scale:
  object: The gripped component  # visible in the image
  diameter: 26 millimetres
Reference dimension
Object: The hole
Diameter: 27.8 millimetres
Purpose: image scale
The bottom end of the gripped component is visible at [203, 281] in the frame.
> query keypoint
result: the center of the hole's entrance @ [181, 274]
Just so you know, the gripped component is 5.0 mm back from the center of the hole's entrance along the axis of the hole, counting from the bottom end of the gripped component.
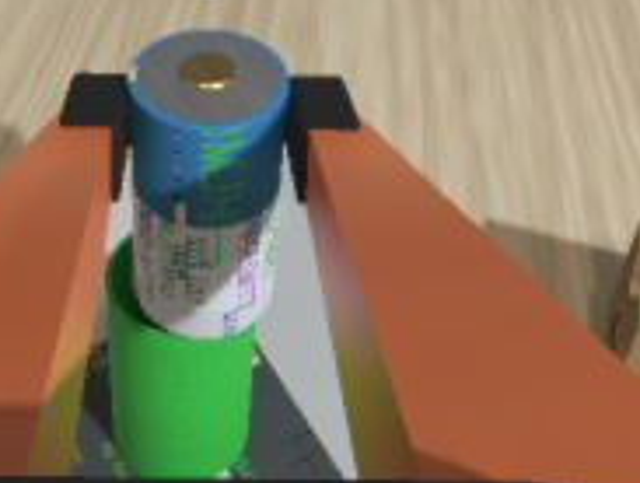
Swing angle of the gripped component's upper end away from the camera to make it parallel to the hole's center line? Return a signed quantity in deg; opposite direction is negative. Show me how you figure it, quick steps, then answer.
Leading end at [203, 281]
50 mm back along its center line: [208, 74]
If it were straight, that would be at [208, 74]
The difference has a component of 0.0 px away from the camera
At about 3.88 px/mm, that's 0.0 / 3.88 = 0.0 mm
Its upper end leans asin(0.0 / 50) = 0° that way
Answer: 0
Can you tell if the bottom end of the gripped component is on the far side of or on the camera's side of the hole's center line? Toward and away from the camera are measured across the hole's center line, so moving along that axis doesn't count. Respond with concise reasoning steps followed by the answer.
Leading end at [203, 281], hole at [181, 274]
Gap along the axis ≈ 5.0 mm
Pushed straight in, it lands at [203, 299]
Its miss has a component of 24.4 px towards the camera
Scale that way ≈ 4.11 px/mm
Offset = 24.4 / 4.11 = 5.9 mm
Answer: camera's side
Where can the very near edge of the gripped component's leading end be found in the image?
[203, 339]
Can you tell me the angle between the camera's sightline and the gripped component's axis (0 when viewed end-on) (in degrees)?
40
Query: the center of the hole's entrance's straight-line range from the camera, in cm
20.4 cm
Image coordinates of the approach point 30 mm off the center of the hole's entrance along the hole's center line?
[182, 162]
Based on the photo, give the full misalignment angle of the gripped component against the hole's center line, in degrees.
0
